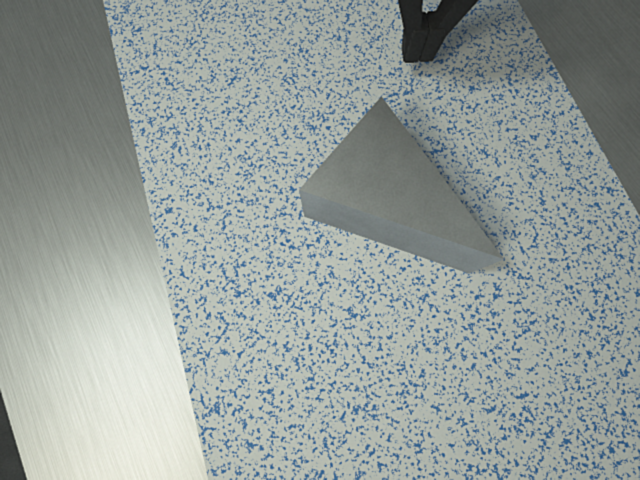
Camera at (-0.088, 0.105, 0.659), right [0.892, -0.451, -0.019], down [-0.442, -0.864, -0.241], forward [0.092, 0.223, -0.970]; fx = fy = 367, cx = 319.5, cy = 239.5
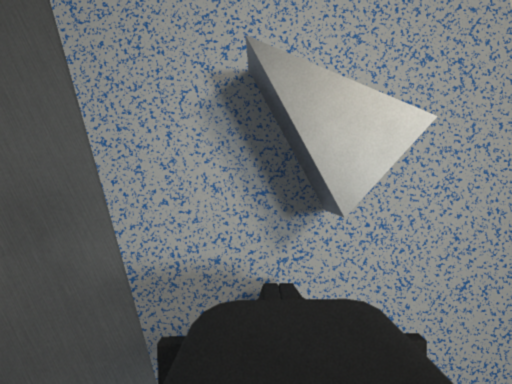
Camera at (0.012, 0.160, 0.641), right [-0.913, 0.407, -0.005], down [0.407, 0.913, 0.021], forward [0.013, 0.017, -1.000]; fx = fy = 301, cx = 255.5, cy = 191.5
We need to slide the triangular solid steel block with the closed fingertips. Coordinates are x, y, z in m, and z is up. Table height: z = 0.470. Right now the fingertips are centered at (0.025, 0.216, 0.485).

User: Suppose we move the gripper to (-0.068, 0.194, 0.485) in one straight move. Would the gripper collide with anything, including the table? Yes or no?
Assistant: No

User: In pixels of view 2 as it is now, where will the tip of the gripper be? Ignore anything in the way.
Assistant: (423, 183)

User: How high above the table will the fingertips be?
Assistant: 0.015 m
